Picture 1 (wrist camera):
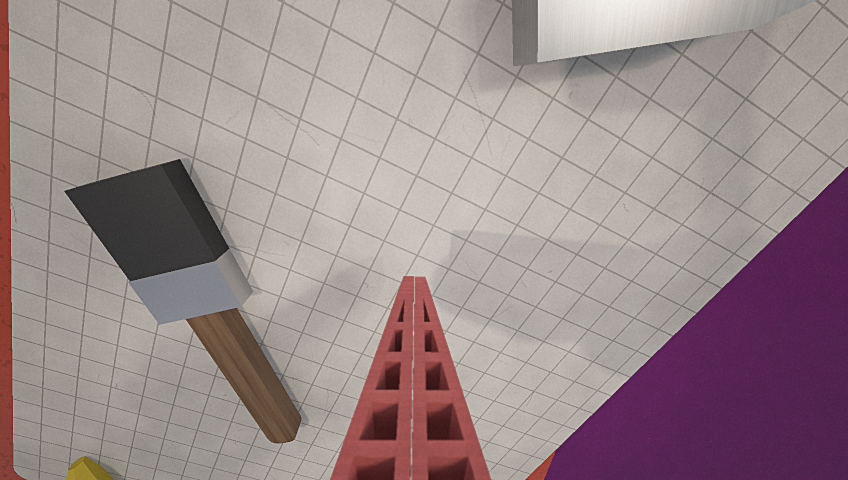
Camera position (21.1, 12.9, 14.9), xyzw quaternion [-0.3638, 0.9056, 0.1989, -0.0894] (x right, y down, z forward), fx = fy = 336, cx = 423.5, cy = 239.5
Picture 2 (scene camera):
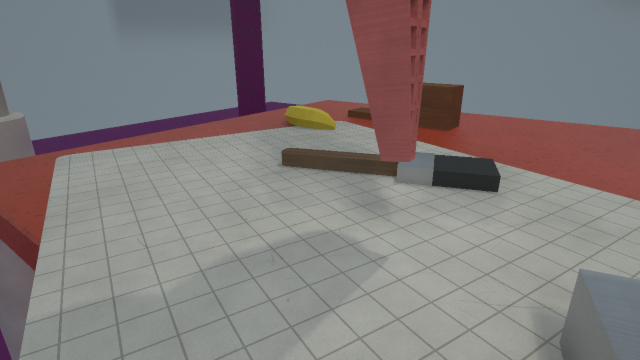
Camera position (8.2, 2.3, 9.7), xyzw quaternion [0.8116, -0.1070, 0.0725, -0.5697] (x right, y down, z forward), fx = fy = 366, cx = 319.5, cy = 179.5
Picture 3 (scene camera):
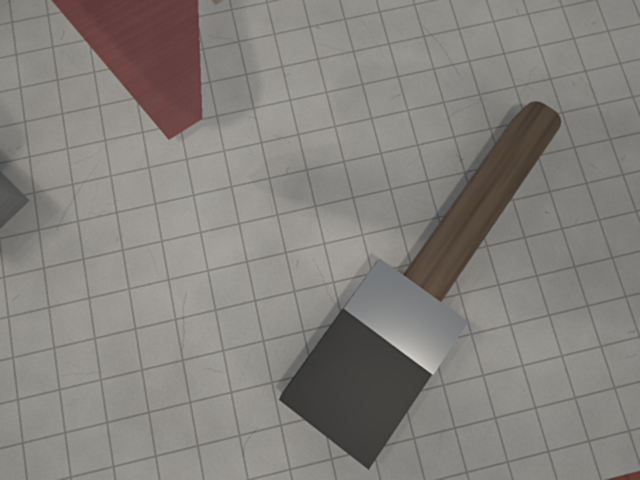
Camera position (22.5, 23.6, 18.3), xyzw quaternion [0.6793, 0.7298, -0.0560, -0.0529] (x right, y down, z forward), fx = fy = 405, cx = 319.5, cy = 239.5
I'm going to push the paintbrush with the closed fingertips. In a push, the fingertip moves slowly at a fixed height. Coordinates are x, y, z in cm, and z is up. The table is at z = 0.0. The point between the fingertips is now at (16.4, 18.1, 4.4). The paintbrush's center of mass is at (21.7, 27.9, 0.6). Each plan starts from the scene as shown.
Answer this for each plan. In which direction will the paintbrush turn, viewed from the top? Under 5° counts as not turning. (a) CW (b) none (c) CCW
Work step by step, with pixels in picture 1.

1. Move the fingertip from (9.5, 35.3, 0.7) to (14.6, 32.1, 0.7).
Center of mass: (206, 305)
Path: (315, 472) to (278, 414)
Looking along the push, its line passes 0.2 cm right of the center of mass.
That leaves almost no lever to turn it.
Answer: b

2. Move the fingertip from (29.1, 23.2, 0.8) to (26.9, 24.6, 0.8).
Center of mass: (206, 305)
Path: (92, 134) to (131, 194)
The line of the push goes through the center of mass.
That leaves almost no lever to turn it.
Answer: b

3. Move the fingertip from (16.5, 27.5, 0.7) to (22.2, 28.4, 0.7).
Center of mass: (206, 305)
Path: (295, 356) to (191, 307)
Looking along the push, its line passes 0.4 cm left of the center of mass.
The fingertip meets that side 50° from head-on, so it slides along it, and the force ends up left of the center of mass.
That turns it clockwise.
Answer: a

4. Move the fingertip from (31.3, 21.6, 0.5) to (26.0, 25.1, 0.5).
Center of mass: (206, 305)
Path: (57, 58) to (151, 214)
Looking along the push, its line passes 0.1 cm right of the center of mass.
That leaves almost no lever to turn it.
Answer: b
